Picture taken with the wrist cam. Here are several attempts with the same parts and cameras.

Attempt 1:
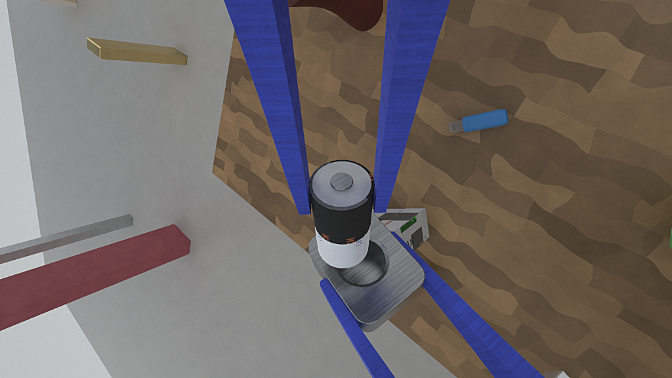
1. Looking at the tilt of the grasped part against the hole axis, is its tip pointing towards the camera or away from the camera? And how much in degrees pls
5.1° towards

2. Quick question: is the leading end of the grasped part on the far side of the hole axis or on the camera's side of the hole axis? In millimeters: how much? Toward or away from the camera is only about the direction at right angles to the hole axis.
1.5 mm to the far side

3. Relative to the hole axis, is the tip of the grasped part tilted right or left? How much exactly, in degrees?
2.7° left
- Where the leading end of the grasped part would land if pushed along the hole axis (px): (344, 257)

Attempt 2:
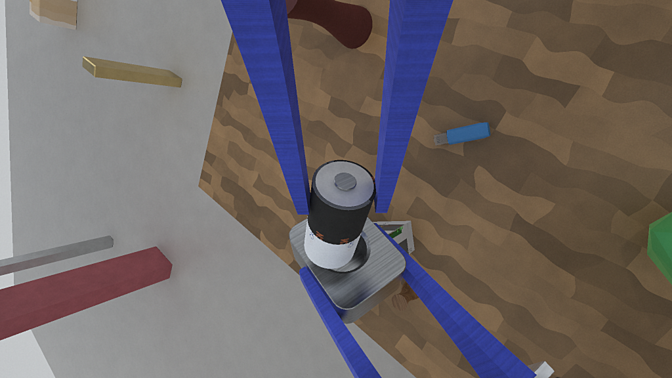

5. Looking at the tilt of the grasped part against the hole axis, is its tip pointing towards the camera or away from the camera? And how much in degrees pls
0.2° towards

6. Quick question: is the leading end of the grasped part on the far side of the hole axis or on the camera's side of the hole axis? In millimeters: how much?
4.6 mm to the camera's side

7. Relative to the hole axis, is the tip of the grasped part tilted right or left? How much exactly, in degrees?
9.4° left
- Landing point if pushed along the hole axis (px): (330, 255)

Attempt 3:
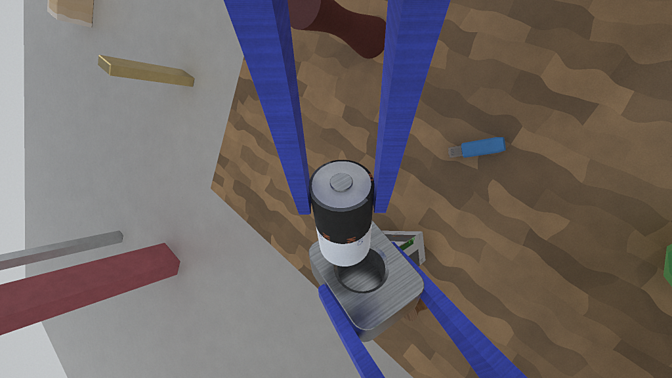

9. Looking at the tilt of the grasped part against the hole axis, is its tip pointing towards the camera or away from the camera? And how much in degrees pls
1.8° away

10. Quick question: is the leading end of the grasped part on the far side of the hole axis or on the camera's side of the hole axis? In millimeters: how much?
2.9 mm to the far side

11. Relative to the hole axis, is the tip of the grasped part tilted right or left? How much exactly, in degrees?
1.1° right
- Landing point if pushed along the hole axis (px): (345, 260)

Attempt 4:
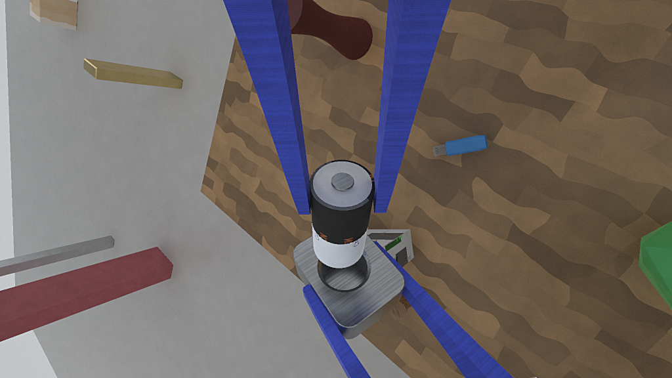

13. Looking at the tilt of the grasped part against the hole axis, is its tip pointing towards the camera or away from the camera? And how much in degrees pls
0.1° towards

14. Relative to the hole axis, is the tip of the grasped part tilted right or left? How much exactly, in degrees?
2.9° left
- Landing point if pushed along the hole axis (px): (339, 265)

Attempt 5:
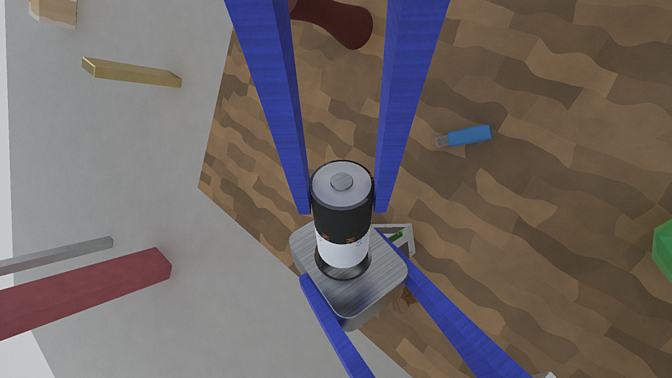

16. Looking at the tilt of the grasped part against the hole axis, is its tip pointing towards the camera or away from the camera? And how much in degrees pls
0.0°

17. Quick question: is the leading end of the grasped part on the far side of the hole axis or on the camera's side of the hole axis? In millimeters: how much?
0.0 mm

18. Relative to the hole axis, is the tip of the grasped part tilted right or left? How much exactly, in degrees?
0.0°
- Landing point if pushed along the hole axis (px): (343, 253)

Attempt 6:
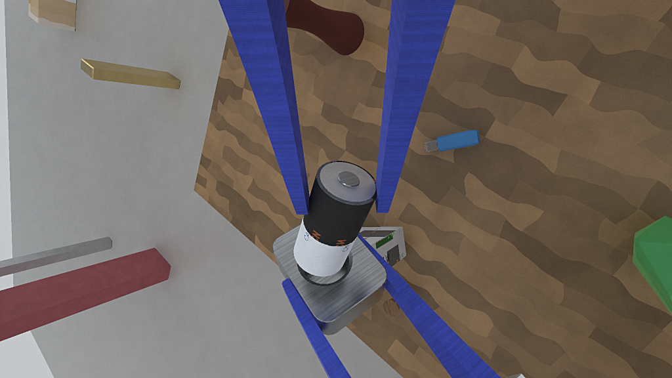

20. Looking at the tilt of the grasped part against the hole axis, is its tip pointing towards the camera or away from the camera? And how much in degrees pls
6.6° towards

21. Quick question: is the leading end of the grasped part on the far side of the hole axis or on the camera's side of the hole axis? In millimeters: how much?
5.9 mm to the camera's side

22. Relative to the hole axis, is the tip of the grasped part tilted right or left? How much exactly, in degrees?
18.0° left
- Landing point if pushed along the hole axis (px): (321, 269)

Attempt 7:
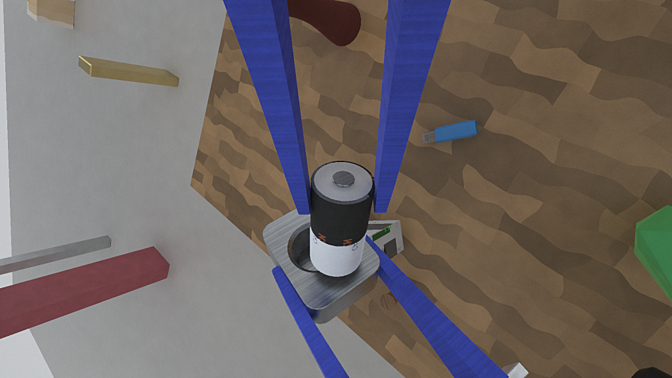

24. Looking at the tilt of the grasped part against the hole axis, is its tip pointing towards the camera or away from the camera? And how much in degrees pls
7.4° towards

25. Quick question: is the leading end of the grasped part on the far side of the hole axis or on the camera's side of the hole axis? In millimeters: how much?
9.7 mm to the camera's side

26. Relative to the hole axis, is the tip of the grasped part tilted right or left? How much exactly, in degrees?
5.9° left
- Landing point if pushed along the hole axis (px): (336, 260)

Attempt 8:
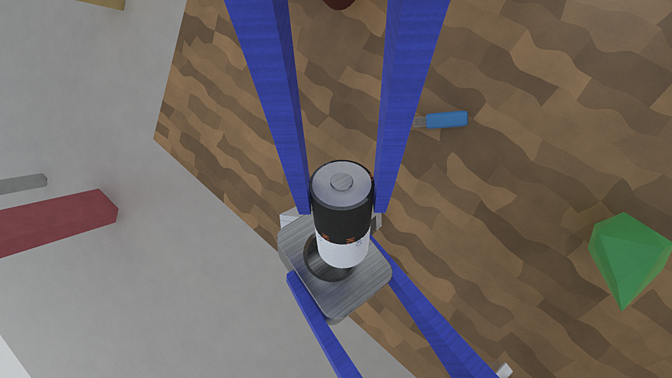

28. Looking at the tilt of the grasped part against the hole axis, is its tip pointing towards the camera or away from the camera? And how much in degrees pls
6.0° towards

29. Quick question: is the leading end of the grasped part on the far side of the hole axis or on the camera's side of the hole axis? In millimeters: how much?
1.6 mm to the far side

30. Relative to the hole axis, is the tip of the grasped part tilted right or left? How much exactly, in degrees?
10.6° right
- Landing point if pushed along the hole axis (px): (339, 253)
